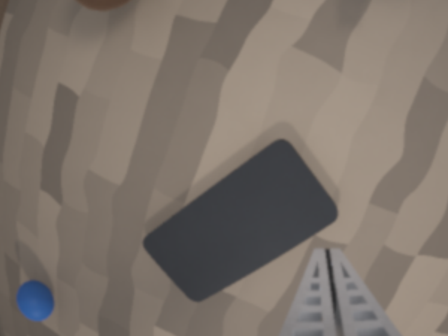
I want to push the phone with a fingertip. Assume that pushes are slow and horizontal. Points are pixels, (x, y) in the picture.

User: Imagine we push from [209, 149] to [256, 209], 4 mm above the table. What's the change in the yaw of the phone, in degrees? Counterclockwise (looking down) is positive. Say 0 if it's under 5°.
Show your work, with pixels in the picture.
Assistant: In the picture, it goes mostly down.
The center of mass is at [232, 230].
The push's line passes right of the center of mass.
Pushing down, right of the center of mass, turns it clockwise.
Answer: -24
